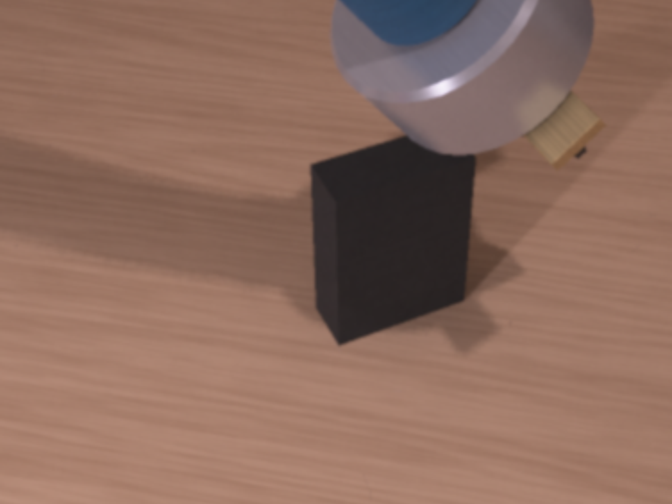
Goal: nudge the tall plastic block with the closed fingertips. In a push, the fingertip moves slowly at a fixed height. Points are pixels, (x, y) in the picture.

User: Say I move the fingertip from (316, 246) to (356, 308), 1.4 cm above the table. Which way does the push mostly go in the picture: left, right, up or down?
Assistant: down

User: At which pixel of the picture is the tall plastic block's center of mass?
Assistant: (391, 236)

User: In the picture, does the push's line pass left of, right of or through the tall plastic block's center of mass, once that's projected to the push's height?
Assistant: Left of it

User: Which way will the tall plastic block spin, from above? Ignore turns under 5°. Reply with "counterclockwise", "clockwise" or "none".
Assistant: counterclockwise
